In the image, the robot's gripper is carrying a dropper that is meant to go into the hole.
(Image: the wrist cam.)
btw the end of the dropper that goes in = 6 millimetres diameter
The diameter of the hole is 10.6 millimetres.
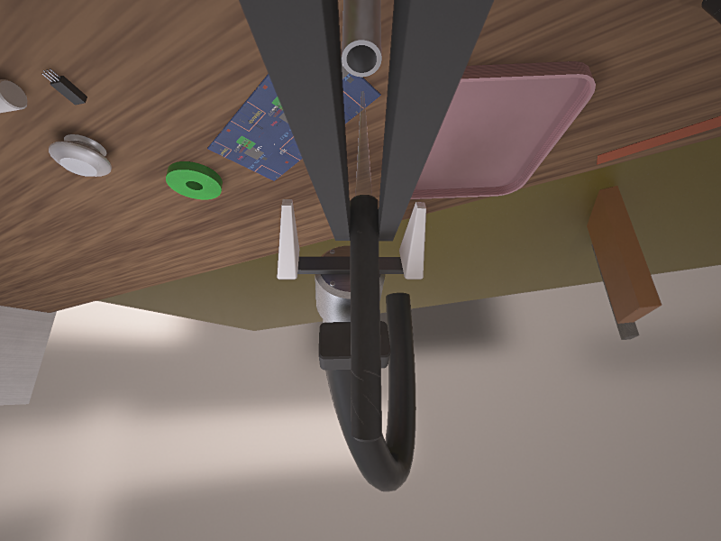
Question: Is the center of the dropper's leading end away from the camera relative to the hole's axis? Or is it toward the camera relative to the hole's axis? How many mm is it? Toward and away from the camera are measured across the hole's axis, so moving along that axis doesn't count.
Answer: 5.9 mm away
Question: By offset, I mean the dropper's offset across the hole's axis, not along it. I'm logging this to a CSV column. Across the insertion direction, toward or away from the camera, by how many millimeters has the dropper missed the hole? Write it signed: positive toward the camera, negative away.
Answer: -5.9
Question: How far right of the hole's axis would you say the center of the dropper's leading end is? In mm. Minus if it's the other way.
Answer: 0.4
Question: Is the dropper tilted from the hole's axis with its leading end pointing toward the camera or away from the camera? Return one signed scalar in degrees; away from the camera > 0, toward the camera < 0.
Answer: -10
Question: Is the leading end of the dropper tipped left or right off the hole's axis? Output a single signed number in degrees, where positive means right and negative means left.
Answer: -1
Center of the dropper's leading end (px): [362, 92]
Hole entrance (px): [361, 59]
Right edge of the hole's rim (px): [376, 59]
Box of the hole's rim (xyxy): [346, 45, 376, 72]
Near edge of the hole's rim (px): [361, 45]
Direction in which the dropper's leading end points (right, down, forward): [-0.01, -0.99, 0.12]
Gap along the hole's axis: 8.2 mm
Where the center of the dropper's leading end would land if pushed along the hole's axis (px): [362, 74]
